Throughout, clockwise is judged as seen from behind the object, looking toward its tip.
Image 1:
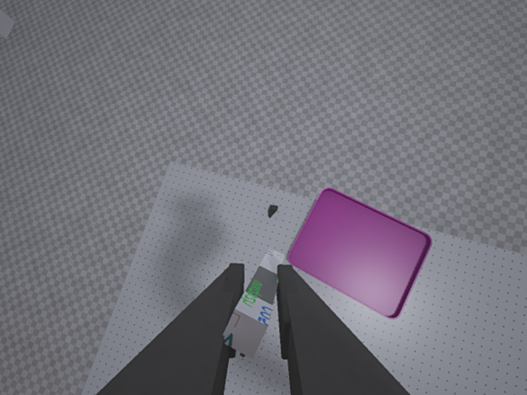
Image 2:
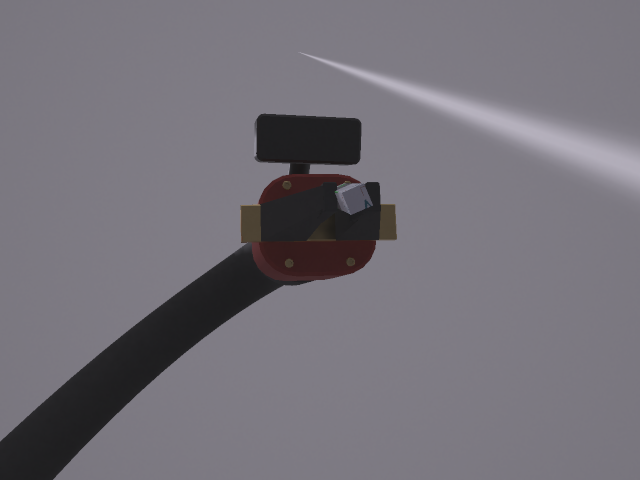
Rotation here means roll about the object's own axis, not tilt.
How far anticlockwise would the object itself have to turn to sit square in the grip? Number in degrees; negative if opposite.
23.2
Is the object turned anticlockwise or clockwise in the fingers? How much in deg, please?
23.2° clockwise
